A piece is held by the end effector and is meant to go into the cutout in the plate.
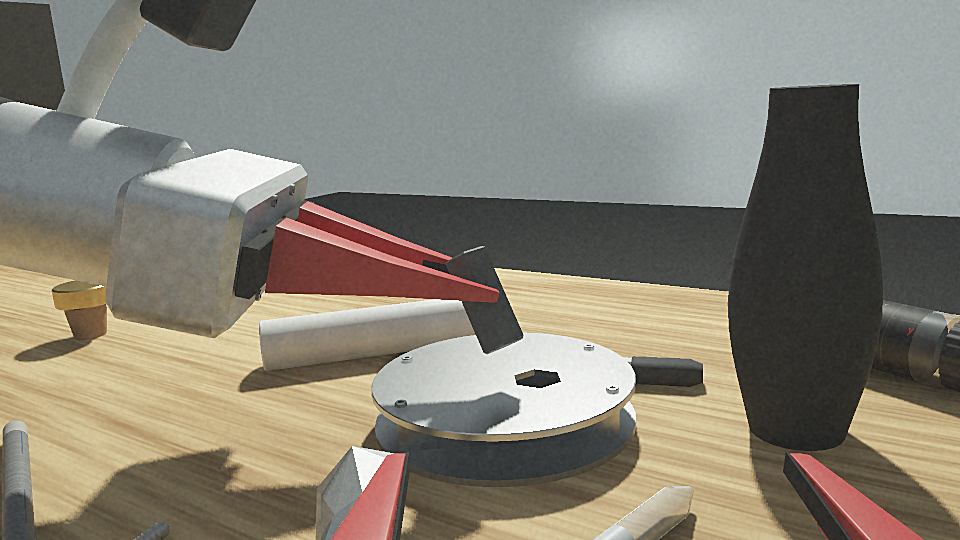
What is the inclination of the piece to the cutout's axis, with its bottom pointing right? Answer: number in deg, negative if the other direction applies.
21
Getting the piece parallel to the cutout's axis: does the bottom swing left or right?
Left
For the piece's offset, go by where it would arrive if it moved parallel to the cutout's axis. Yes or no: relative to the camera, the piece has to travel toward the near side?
No
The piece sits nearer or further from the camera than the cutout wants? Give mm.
Nearer, 7.8 mm.
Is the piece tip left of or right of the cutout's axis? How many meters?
Left, 0.0137 m
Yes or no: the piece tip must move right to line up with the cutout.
Yes
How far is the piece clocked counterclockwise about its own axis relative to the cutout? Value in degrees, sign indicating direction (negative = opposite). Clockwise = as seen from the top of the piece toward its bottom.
0
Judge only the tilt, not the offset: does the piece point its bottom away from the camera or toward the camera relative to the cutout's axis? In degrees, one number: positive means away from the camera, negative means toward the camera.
-22
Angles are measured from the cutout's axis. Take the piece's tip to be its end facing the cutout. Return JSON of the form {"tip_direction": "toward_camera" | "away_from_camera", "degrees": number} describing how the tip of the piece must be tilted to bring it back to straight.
{"tip_direction": "away_from_camera", "degrees": 22}
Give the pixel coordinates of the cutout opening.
(537, 378)
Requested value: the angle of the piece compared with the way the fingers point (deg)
56 degrees
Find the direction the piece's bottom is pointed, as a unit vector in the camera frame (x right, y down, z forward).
[0.39, 0.90, -0.16]
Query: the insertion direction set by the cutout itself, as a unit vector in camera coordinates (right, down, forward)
[0.05, 0.97, 0.23]
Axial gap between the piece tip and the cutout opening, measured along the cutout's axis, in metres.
0.0185 m
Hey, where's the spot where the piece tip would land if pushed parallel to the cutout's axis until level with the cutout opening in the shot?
(506, 386)
